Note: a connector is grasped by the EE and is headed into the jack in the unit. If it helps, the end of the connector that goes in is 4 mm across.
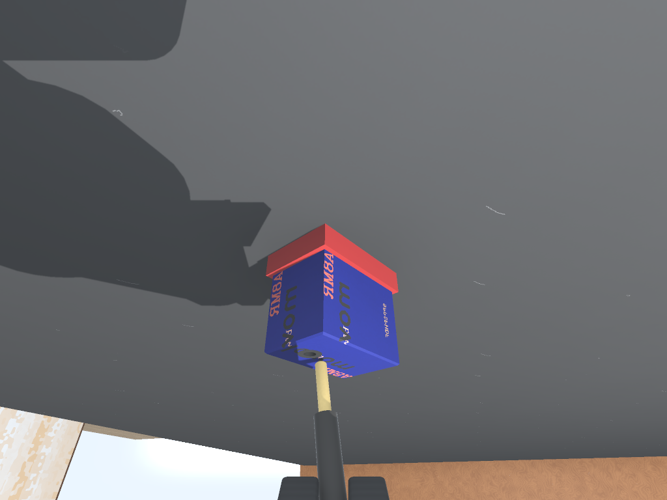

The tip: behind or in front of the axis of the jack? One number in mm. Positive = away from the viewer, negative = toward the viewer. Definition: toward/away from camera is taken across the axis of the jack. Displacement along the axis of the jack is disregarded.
+4.6

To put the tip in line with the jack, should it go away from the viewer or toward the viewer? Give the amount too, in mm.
4.6 mm toward

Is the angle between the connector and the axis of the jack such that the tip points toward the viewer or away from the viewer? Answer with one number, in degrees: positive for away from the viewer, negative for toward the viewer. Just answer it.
+13.0

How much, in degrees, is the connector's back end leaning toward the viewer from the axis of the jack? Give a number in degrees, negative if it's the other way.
+13.0

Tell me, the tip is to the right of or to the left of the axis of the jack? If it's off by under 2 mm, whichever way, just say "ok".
right

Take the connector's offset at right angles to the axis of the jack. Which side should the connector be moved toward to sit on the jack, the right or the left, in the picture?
left

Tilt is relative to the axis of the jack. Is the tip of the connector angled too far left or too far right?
Too far left

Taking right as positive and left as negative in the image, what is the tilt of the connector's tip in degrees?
-5.6°
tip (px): (320, 362)
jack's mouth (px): (309, 354)
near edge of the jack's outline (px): (309, 351)
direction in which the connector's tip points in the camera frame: [-0.11, -0.67, 0.74]
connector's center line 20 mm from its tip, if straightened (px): (319, 426)
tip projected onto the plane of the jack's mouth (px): (320, 358)
